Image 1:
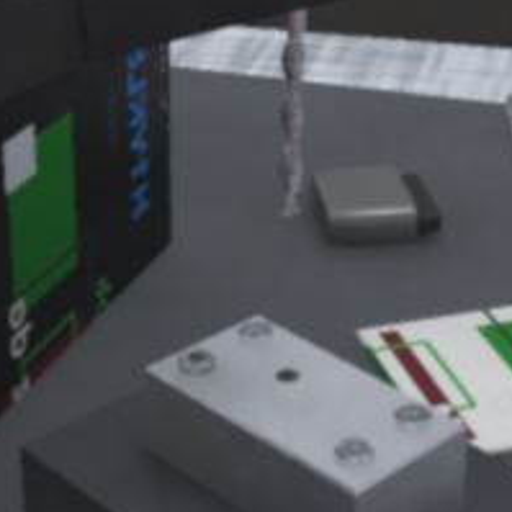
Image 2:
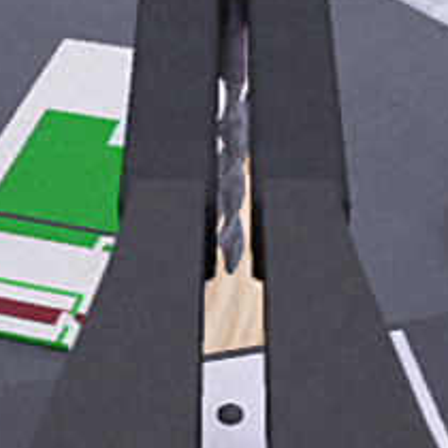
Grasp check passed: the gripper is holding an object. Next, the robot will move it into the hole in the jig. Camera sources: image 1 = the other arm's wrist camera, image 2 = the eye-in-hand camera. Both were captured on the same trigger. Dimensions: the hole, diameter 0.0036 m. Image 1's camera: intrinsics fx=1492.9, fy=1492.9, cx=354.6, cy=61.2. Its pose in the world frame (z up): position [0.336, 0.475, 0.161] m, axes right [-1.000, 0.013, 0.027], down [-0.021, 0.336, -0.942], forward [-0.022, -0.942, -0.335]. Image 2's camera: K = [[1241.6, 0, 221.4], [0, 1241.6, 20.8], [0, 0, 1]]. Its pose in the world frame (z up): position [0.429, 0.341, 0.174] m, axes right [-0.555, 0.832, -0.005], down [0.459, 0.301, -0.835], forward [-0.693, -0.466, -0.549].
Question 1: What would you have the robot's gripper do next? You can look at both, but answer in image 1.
It's lined up and straight, so push it straight in.
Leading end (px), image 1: (289,212)
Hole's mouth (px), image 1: (287,375)
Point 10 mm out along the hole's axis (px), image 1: (288,316)
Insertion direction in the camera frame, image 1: [-0.03, 0.94, 0.34]
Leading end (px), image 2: (230,265)
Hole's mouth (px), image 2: (230,414)
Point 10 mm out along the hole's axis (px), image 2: (230,361)
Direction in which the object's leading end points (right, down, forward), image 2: [0.00, 0.84, 0.55]
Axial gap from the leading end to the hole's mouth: 26.5 mm
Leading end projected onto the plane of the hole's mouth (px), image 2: (230,414)
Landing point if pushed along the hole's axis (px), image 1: (287,375)
